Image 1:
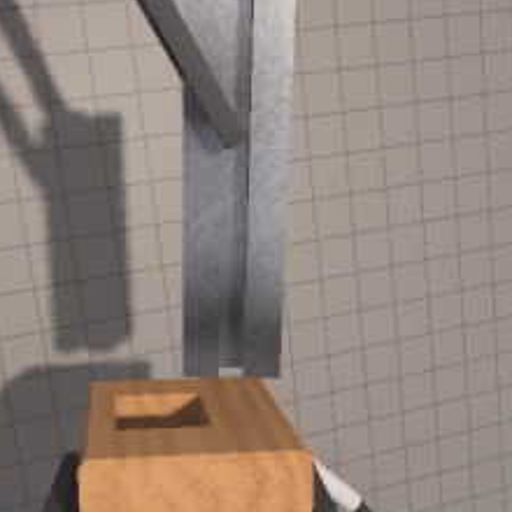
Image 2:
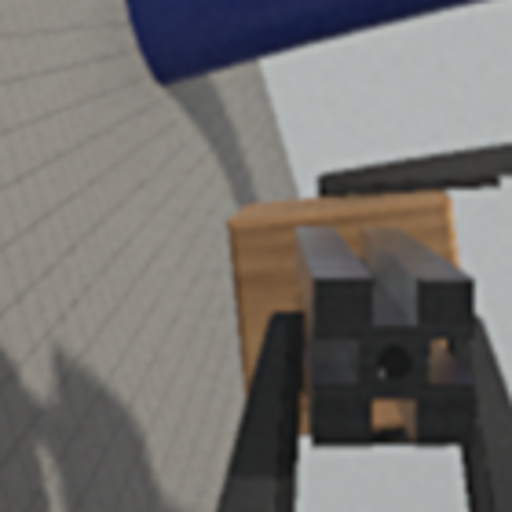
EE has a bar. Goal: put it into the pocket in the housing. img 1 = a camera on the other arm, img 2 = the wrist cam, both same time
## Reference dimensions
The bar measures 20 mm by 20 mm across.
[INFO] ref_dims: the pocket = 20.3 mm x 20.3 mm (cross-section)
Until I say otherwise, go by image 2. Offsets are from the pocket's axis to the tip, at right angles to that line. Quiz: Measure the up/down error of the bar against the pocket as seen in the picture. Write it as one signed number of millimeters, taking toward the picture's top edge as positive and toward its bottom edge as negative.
+15.3 mm
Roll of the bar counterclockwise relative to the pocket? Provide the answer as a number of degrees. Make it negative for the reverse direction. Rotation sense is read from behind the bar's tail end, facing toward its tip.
-7
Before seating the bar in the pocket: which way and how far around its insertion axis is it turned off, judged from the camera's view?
clockwise 7°
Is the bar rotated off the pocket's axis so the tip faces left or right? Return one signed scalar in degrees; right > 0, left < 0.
-4
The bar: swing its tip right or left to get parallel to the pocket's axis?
right
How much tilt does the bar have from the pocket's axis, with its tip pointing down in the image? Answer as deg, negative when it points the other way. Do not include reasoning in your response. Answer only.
1
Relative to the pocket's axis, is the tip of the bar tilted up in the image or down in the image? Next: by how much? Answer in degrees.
down, 1°
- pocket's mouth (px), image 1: (160, 410)
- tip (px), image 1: (228, 360)
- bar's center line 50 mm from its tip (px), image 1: (233, 127)
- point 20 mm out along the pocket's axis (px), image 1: (158, 323)
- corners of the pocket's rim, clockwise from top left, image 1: (115, 396), (200, 392), (211, 426), (114, 430)
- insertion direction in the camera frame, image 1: [0.02, 0.98, 0.18]
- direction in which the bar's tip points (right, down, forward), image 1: [0.01, 0.97, 0.25]
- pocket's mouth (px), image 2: (348, 347)
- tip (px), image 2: (346, 279)
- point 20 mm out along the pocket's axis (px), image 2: (349, 370)
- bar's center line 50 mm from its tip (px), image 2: (372, 324)
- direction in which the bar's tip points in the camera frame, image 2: [-0.06, 0.10, 0.99]
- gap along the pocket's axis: 11.5 mm
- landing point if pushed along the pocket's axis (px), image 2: (346, 270)
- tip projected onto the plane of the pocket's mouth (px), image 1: (228, 409)
